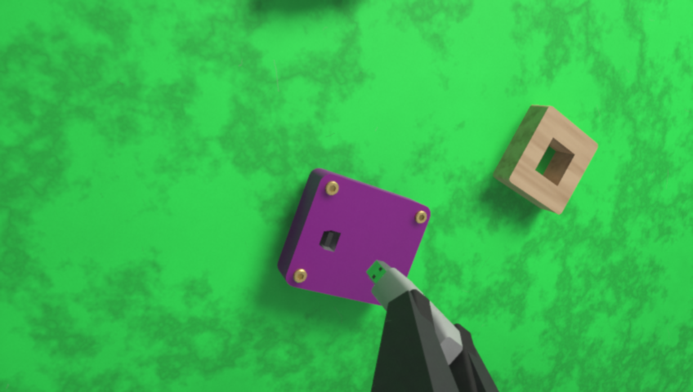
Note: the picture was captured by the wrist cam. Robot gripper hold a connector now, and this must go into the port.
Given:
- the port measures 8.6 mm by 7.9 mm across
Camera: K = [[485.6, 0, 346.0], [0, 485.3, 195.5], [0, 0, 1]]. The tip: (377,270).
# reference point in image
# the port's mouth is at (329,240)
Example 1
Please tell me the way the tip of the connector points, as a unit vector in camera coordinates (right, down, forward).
[-0.34, -0.32, 0.89]

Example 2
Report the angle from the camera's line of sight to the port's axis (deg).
27 deg

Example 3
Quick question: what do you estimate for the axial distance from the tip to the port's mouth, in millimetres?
34.4 mm

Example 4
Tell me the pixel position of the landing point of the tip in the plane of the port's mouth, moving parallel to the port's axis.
(342,241)

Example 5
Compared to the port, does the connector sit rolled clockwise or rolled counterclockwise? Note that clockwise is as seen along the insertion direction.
Clockwise

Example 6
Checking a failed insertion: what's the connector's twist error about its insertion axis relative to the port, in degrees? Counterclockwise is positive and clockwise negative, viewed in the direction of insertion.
-20°

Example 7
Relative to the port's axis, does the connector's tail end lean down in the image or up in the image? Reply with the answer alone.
Down

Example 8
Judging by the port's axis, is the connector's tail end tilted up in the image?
No

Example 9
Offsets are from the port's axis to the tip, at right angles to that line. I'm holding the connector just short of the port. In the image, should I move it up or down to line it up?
up

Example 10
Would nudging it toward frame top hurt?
No

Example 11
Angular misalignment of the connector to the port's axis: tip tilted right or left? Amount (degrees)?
Right, 2 deg
